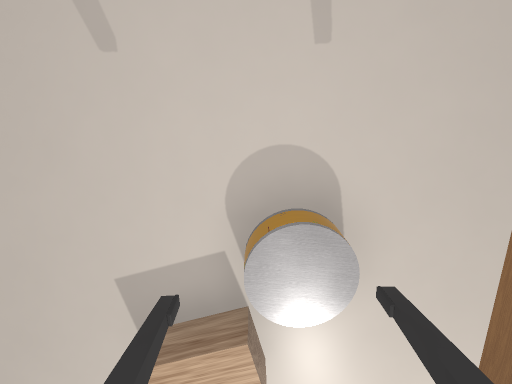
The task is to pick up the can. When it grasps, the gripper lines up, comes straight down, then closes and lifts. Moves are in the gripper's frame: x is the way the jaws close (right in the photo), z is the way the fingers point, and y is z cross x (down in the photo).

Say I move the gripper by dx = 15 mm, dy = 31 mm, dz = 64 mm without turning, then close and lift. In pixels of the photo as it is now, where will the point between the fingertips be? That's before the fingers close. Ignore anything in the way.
[290, 279]

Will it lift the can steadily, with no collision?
Yes.
